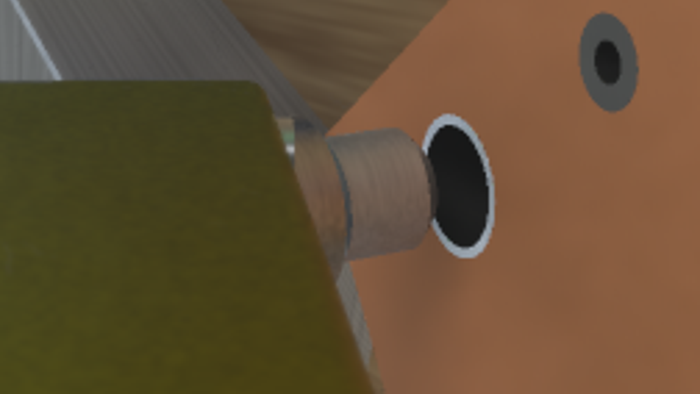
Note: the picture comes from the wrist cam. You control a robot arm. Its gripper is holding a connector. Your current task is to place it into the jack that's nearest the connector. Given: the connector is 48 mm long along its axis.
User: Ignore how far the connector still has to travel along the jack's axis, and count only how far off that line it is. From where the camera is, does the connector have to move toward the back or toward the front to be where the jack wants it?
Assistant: front
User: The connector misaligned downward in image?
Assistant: No
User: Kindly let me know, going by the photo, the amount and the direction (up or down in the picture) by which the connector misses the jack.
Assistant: Up, 0.9 mm
